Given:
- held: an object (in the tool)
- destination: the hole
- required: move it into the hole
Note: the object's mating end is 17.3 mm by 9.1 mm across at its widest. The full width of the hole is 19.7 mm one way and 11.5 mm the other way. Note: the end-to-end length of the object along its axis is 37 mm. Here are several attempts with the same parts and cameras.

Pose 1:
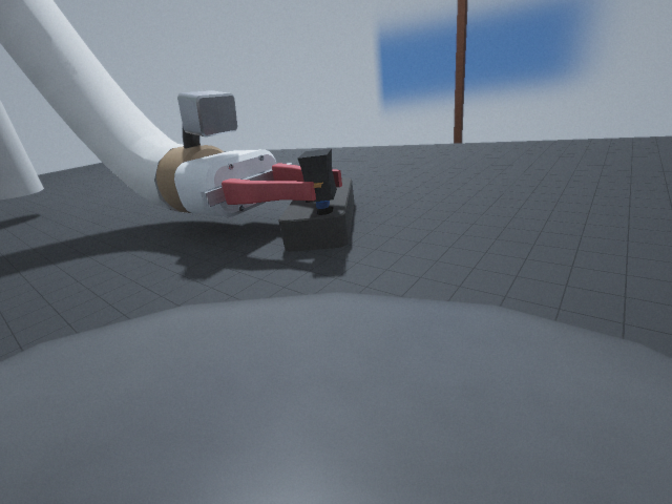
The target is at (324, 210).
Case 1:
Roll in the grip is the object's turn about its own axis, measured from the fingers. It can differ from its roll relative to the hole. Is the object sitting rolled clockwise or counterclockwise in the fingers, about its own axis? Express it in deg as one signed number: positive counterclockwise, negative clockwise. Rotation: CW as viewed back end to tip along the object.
26.8

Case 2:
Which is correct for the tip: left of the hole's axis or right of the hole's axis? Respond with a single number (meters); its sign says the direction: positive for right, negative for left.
0.000

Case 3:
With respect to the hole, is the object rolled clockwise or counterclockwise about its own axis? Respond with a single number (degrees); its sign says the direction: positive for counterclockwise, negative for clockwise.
0.0

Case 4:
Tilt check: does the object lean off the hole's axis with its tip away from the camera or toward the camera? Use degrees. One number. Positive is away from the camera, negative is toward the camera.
0.0
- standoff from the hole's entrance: 0.004 m

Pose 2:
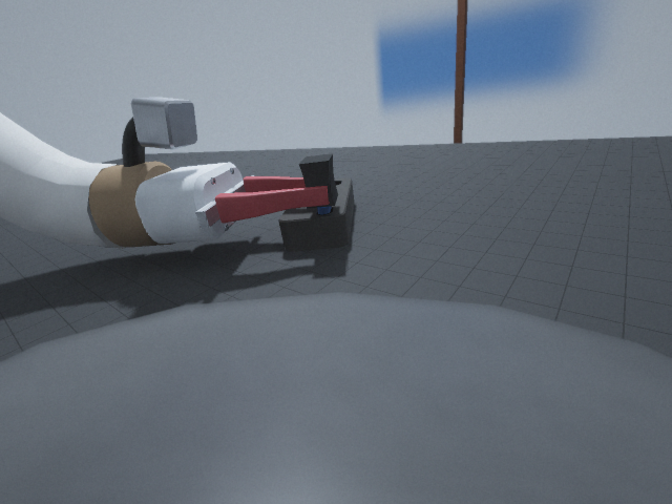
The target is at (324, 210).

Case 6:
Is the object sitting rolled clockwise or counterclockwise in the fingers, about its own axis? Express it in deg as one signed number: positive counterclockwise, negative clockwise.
0.0

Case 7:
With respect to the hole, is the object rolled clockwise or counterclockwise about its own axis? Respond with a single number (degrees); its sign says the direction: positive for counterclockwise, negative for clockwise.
0.0

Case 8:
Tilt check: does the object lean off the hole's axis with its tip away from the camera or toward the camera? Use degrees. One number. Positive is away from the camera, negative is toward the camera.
0.0
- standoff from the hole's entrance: 0.001 m

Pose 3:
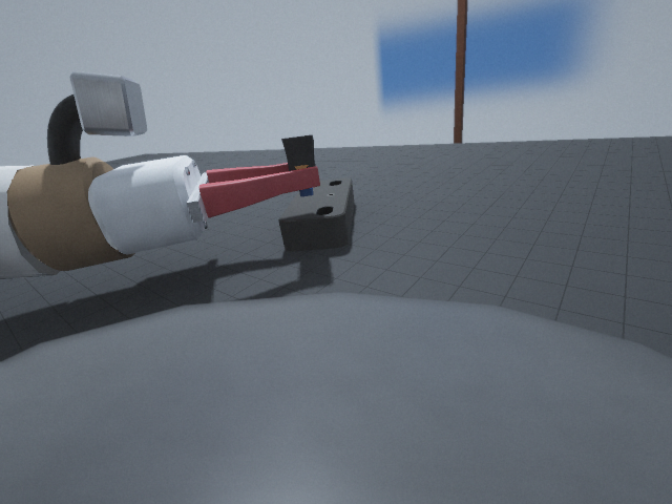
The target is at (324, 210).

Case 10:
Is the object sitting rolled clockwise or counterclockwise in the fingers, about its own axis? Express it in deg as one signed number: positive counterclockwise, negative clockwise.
-12.4

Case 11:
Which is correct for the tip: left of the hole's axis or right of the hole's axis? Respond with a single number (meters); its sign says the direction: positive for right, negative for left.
-0.011

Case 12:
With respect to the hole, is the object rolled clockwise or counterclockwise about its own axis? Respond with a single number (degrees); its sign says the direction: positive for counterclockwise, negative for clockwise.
9.0

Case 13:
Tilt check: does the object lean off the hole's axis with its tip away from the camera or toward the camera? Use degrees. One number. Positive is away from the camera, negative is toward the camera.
-11.9
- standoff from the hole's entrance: 0.015 m

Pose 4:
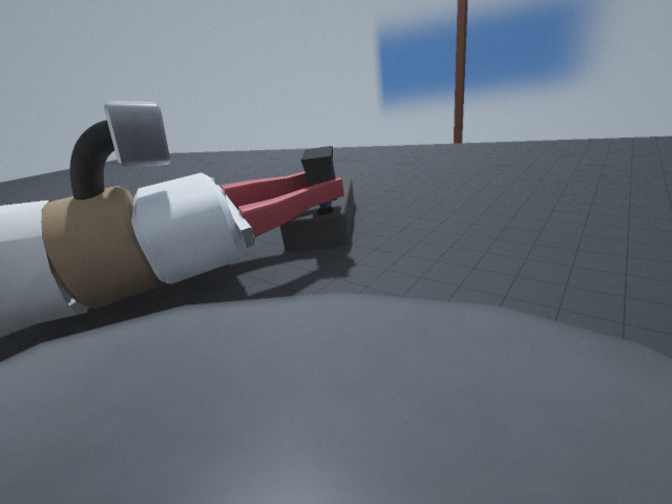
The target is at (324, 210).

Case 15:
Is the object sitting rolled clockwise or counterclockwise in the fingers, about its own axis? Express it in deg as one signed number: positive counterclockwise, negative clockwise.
-29.4

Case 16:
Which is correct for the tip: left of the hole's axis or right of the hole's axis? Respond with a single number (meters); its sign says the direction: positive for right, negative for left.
0.001

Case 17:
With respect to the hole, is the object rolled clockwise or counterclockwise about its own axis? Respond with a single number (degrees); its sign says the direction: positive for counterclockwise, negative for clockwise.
2.5

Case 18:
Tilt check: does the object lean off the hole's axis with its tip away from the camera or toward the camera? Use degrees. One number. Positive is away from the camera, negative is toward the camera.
5.3
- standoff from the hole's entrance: 0.005 m

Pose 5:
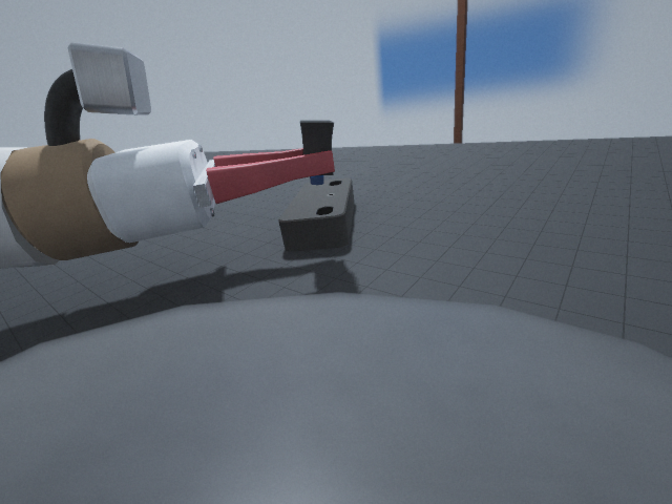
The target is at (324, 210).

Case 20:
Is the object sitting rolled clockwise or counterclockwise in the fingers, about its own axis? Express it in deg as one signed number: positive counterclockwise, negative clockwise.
-9.9

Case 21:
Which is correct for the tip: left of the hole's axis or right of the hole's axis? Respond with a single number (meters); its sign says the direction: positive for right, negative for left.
-0.002

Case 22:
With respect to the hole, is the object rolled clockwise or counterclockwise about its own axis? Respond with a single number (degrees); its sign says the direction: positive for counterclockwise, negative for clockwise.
10.3

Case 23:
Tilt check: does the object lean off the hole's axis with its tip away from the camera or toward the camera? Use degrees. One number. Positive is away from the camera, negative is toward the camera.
0.0
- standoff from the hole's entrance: 0.025 m

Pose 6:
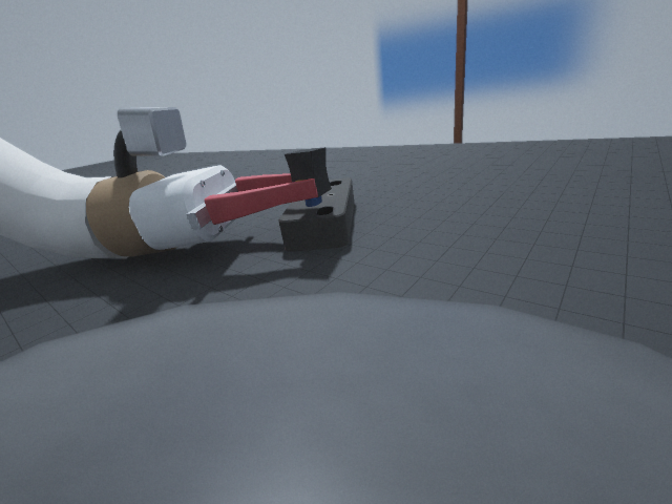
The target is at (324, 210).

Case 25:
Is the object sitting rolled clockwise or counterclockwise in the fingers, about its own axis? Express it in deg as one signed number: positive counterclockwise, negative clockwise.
-12.4

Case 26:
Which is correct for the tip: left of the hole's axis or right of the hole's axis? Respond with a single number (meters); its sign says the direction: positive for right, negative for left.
-0.007

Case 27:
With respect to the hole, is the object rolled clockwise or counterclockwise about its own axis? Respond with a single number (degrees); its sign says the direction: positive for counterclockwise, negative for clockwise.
-12.4

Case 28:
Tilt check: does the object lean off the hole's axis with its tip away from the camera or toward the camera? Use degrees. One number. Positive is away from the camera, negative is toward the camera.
-3.8
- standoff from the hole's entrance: 0.006 m

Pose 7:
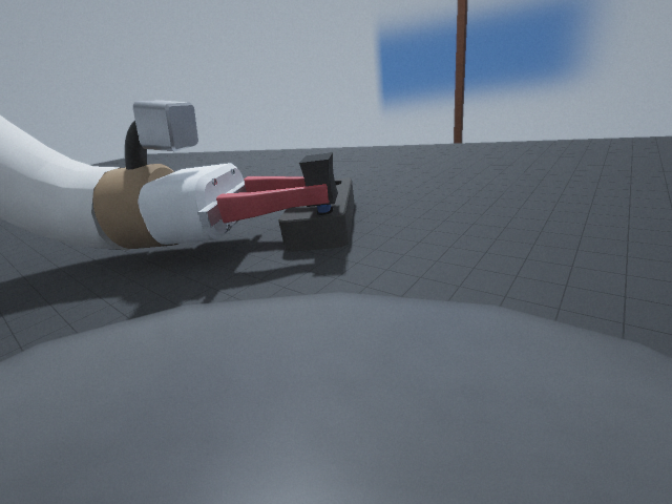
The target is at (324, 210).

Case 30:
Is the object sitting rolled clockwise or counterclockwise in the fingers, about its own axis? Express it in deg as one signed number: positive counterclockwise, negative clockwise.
0.0

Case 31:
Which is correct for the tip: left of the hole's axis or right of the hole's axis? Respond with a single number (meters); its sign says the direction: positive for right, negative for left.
0.000

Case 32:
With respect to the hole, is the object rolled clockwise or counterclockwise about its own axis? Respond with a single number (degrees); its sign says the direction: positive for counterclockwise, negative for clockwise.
0.0

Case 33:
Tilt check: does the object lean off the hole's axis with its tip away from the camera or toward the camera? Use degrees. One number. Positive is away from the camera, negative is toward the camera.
0.0
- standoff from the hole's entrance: 0.001 m

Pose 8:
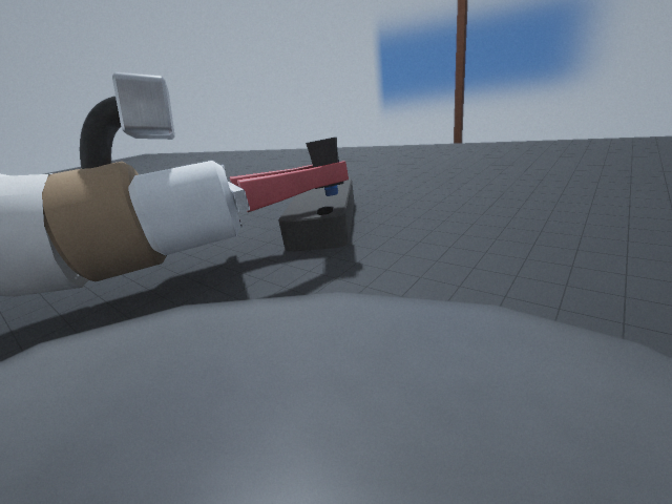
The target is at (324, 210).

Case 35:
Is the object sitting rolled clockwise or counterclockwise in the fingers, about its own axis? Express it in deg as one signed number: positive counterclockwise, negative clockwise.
-24.1

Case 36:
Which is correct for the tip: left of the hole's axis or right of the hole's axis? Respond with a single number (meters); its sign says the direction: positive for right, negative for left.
0.007

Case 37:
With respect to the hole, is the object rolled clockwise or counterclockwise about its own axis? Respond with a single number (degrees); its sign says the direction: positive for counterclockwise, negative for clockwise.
4.2

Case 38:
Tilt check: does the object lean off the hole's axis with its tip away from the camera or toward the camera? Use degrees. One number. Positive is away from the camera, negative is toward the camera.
-5.7
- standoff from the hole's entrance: 0.012 m
